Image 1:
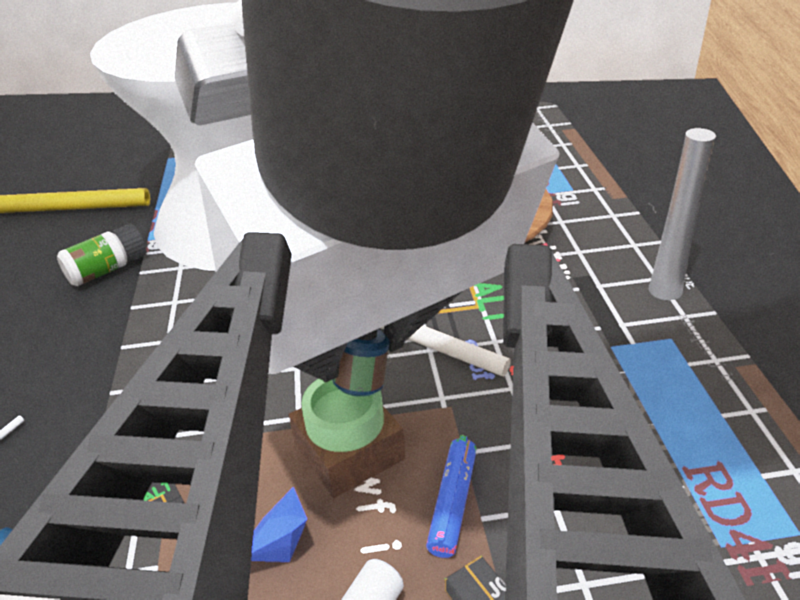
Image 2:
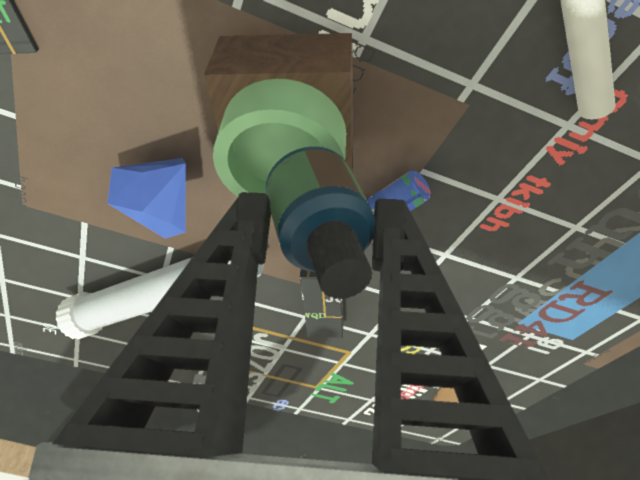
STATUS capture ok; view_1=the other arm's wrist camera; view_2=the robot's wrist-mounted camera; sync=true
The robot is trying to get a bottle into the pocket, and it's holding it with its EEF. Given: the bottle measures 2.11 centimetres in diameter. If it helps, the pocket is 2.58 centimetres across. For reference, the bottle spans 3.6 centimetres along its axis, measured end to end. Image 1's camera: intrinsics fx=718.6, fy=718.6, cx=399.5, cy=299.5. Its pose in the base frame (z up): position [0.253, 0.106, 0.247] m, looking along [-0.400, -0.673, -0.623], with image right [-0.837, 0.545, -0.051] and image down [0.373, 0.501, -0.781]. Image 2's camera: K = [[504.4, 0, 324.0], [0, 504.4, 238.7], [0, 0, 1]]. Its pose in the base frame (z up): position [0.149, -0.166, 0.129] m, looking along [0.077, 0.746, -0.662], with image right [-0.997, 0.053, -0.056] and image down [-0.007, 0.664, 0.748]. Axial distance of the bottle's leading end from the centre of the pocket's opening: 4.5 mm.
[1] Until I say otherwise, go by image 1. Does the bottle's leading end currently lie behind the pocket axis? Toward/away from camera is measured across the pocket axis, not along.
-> Yes
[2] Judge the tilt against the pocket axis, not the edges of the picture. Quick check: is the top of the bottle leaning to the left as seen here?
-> No.
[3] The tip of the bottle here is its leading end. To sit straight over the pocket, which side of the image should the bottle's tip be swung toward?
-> Right
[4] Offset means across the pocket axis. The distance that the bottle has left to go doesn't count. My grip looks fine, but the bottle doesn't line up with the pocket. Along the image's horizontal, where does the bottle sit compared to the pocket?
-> To the right of it.
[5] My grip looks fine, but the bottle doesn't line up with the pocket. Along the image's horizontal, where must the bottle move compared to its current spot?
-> To the left of it.
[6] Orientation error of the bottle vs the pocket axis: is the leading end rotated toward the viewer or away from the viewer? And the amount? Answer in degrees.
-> 14.6° toward
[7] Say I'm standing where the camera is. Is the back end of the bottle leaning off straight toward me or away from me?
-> Away
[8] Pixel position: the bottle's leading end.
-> (357, 385)
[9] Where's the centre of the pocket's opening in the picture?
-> (341, 399)
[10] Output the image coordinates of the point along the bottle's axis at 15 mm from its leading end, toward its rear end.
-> (361, 353)
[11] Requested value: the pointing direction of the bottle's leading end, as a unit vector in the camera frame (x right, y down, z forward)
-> [-0.13, 0.92, 0.38]
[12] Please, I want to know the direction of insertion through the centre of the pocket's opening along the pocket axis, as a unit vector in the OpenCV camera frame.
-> [0.05, 0.78, 0.62]
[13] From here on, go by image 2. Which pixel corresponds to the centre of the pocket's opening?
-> (279, 165)
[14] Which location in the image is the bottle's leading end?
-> (307, 181)
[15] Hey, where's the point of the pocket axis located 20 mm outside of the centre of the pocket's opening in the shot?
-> (268, 224)
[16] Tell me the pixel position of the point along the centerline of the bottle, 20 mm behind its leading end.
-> (326, 230)
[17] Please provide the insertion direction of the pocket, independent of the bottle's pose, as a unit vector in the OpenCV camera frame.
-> [0.06, -0.75, 0.66]
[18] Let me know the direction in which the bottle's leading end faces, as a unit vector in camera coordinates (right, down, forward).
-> [-0.24, -0.62, 0.75]
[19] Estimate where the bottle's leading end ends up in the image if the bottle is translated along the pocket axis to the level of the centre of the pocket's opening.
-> (308, 169)
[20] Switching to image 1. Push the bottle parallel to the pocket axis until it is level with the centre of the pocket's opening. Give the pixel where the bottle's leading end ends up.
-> (358, 393)
